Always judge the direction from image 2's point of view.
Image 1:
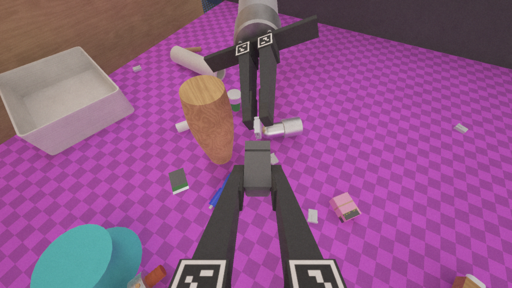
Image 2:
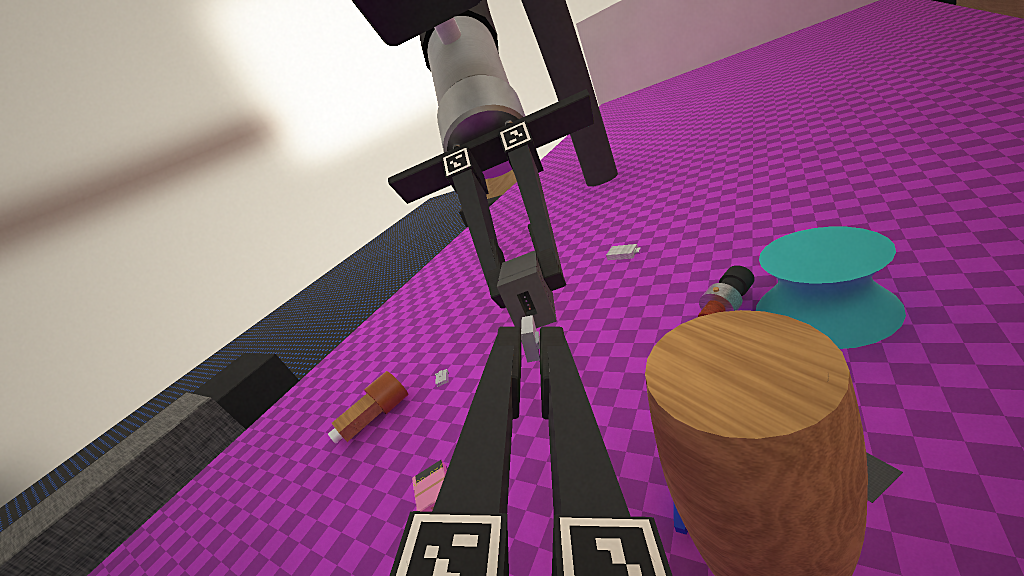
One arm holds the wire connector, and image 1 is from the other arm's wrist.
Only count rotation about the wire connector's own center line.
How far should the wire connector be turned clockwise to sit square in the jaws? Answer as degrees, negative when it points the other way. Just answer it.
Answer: 12.8
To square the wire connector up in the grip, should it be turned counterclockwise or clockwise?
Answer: Clockwise
